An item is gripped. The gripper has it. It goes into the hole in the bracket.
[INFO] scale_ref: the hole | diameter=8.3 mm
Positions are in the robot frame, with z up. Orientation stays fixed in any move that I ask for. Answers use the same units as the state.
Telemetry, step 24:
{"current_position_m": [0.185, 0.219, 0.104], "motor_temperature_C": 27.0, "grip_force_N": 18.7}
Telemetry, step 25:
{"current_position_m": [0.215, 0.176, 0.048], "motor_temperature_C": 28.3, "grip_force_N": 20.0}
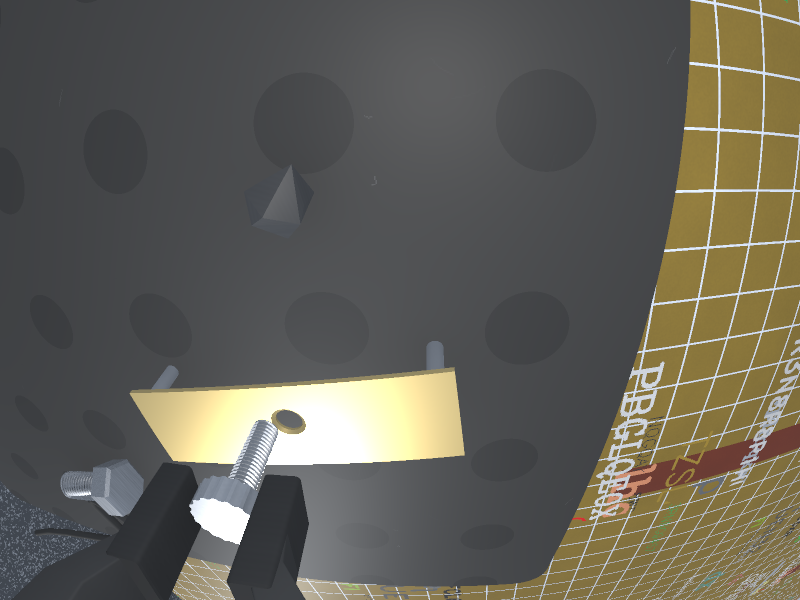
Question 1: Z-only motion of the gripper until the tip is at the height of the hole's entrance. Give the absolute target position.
[0.215, 0.176, 0.044]
